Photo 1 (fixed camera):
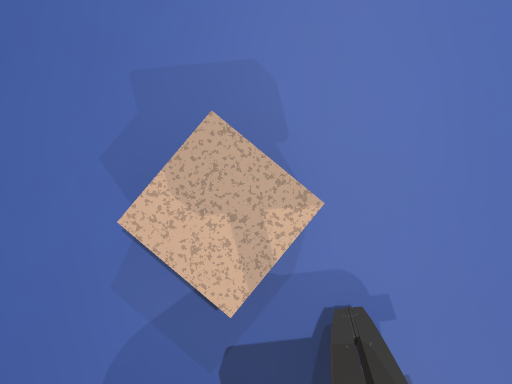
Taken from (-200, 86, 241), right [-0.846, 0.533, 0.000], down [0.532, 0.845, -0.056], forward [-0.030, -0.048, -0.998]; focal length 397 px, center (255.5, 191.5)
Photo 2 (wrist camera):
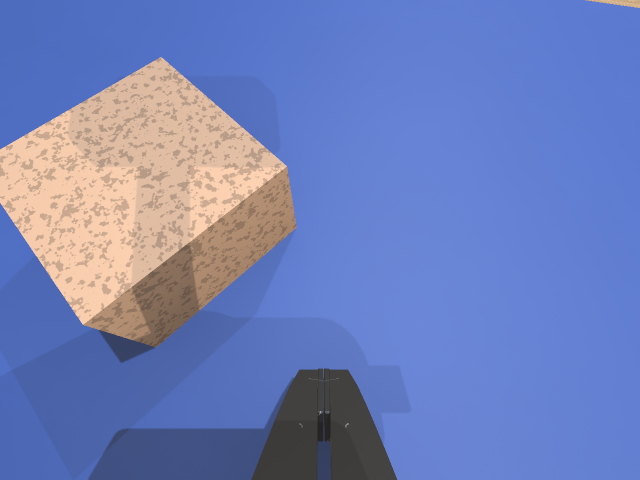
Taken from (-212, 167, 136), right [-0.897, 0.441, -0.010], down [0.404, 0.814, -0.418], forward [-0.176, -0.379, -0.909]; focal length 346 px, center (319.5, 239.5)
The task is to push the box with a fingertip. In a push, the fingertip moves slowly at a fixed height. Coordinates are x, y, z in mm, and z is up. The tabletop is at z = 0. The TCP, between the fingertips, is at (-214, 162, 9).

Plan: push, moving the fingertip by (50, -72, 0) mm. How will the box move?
It slides, and turns clockwise by about 35° (seen from above).

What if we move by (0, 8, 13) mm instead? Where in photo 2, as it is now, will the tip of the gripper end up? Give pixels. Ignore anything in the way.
(335, 405)

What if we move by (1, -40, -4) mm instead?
(274, 284)
